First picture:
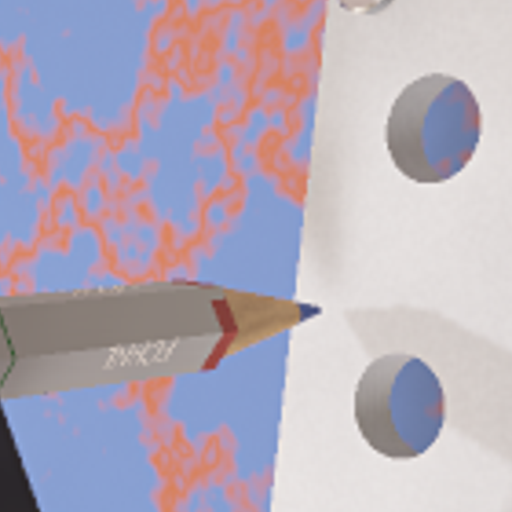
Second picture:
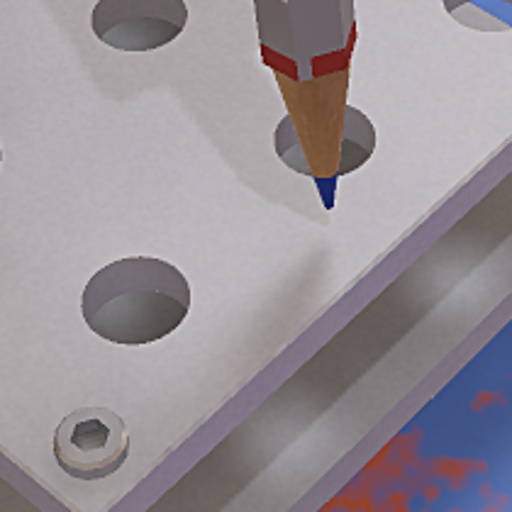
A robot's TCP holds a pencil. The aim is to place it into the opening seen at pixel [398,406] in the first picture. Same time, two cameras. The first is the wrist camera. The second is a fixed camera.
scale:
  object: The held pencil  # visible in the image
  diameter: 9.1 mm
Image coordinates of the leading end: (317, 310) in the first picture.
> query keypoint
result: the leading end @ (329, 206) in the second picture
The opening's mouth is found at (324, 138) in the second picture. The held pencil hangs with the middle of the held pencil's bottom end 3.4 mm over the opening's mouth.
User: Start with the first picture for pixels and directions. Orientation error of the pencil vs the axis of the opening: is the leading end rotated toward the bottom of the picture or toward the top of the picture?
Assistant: up

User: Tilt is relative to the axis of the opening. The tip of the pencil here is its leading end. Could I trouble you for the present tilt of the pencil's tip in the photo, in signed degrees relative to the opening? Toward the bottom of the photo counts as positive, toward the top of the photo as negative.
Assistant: -4°

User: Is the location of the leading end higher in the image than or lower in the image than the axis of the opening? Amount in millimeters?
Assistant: higher, 9.7 mm

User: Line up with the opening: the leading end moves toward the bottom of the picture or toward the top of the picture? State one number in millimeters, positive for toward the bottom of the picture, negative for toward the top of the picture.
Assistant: 9.7

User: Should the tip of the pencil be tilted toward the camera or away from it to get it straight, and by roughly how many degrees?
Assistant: Toward the camera, 7°

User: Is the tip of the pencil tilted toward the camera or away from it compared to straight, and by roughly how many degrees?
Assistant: Away from the camera, 7°

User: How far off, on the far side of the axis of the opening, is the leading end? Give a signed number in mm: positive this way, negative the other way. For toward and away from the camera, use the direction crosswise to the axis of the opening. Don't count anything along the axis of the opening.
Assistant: 6.6

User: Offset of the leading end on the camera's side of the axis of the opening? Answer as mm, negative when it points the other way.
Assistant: -6.6
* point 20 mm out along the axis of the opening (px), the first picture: (253, 412)
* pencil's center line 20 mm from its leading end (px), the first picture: (193, 324)
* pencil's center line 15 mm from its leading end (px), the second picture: (314, 87)
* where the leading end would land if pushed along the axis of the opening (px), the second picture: (329, 228)
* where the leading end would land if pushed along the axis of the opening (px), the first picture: (340, 310)
